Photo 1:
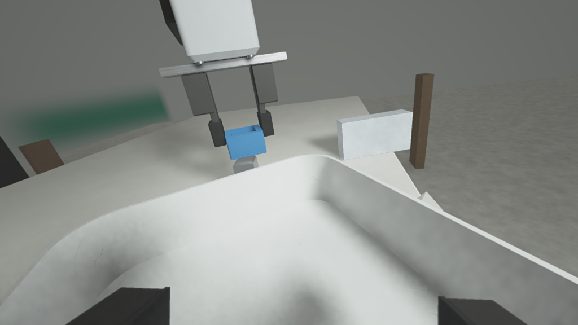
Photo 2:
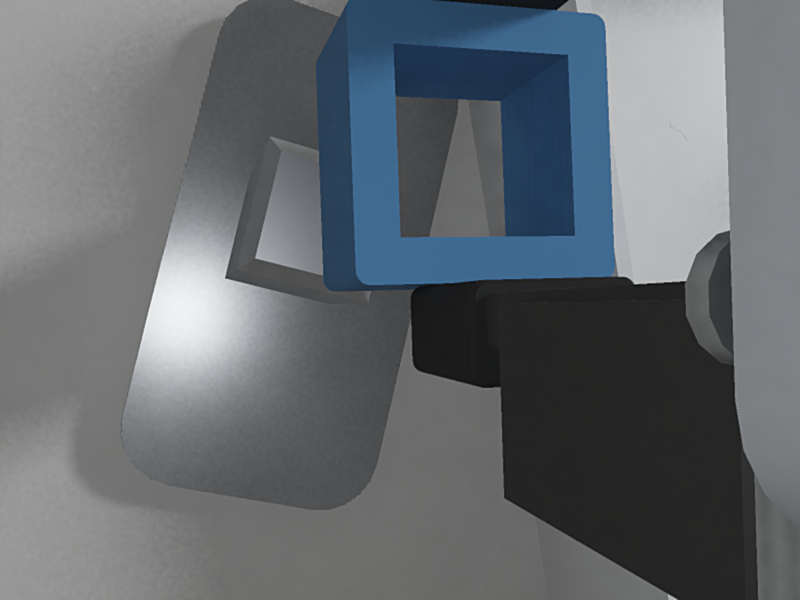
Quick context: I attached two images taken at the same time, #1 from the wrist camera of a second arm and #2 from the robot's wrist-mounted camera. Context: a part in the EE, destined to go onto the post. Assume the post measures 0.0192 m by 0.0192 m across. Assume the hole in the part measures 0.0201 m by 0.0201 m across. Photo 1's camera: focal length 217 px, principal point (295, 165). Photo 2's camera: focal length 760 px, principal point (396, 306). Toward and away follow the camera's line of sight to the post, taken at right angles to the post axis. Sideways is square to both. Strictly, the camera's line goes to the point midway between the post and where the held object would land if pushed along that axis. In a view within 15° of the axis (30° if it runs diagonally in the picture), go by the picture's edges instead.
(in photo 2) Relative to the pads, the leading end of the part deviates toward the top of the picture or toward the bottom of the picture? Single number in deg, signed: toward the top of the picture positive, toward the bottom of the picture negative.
-1

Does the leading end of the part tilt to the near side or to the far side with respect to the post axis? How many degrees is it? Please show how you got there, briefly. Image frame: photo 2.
If it were straight, the part would be seen about 21° from end-on
It's seen about 21° from end-on
Its rear end leans 21 - 21 = 0°
Answer: 0°

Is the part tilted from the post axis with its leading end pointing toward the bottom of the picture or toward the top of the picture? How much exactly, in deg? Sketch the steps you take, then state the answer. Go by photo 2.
Leading end at (432, 174)
10 mm back along its center line: (459, 159)
If it were straight, that would be at (458, 160)
The difference has a component of 0.9 px toward the top of the picture
At about 8.58 px/mm, that's 0.9 / 8.58 = 0.1 mm
Its rear end leans asin(0.1 / 10) = 1° that way, so its leading end points toward the bottom of the picture
Answer: Down, 1°

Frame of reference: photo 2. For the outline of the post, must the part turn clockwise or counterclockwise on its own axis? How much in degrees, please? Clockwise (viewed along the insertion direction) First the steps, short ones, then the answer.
Across its leading end, its midline runs from (427, 61) to (436, 289)
Matched to the post, that would run from (456, 66) to (407, 285)
So it's rolled about 15° counterclockwise
Answer: Clockwise, 15°

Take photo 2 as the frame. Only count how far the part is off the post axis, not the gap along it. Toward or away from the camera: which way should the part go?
Toward the camera

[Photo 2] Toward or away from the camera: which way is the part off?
Away from the camera
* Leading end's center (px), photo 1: (247, 151)
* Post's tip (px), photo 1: (244, 158)
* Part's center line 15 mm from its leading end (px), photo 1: (243, 134)
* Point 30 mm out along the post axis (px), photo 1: (236, 128)
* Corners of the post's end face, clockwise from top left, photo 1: (238, 157), (253, 154), (251, 160), (234, 163)
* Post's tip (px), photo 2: (322, 219)
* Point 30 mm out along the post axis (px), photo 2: (374, 184)
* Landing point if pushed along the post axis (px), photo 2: (408, 187)
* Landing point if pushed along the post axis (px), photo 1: (250, 162)
